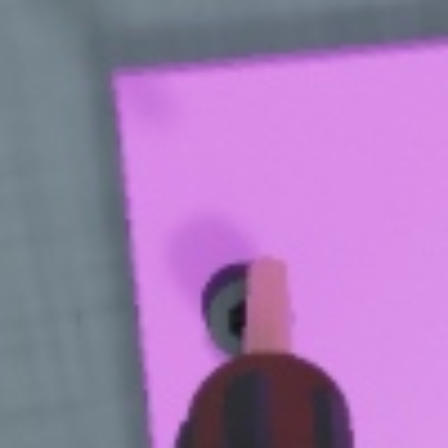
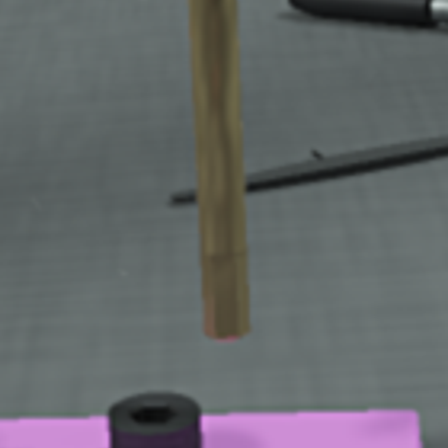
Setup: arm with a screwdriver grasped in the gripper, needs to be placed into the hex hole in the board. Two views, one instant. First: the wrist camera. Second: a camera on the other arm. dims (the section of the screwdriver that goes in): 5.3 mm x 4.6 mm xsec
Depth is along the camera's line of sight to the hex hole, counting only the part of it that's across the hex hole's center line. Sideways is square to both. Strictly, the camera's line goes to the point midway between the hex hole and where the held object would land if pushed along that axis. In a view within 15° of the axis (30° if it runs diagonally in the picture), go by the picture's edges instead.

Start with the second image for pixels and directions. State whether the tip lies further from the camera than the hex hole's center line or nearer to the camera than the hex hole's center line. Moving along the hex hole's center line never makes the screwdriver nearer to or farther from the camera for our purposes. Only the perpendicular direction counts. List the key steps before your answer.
The second image: tip at (227, 335), hex hole at (153, 412)
The first image: tip at (268, 274), hex hole at (250, 320)
Let g be the gap along the axis, d the offset away from the second image's camera, and s the offset to the right in the second image
s ≈ 9.0 mm
In the second image it looks 8.1 mm out along the axis: 0.89 g + 0.45 d - 0.01 s = 8.1
In the first image it looks 4.3 mm across the axis (right is positive): -0.97 d + 0.22 s = 4.3
Solving: g = 10.4 mm, d = -2.4 mm
So: Nearer

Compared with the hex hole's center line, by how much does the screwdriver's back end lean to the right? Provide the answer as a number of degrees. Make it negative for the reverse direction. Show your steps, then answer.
Tip at (227, 335)
30 mm back along its center line: (215, 67)
If it were straight, that would be at (215, 75)
The difference has a component of 2.0 px to the right
At about 9.45 px/mm, that's 2.0 / 9.45 = 0.2 mm
Its back end leans asin(0.2 / 30) = 0° that way
So: 0

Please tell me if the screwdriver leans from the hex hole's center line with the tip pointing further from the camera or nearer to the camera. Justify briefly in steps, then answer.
If it were straight, the screwdriver would be seen about 66° from end-on
It's seen about 74° from end-on
Its back end leans 74 - 66 = 8° further from the camera, so its tip points nearer to the camera
So: Nearer

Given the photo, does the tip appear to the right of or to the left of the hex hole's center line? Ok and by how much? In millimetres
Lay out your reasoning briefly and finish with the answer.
Tip at (227, 335), hex hole at (153, 412)
Gap along the axis ≈ 10.4 mm
Pushed straight in, it lands at (231, 416)
Its miss has a component of 77.1 px to the right
Scale that way ≈ 8.54 px/mm
Offset = 77.1 / 8.54 = 9.0 mm
So: 9.0 mm right
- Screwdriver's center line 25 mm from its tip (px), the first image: (268, 347)
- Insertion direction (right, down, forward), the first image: [-0.15, -0.39, 0.91]
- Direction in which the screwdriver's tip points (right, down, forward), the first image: [0.00, -0.41, 0.91]
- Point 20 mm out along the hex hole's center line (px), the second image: (142, 254)
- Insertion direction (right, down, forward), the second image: [0.10, 0.87, 0.48]
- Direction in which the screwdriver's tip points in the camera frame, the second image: [0.08, 0.94, 0.34]
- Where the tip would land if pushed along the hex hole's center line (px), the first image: (256, 250)
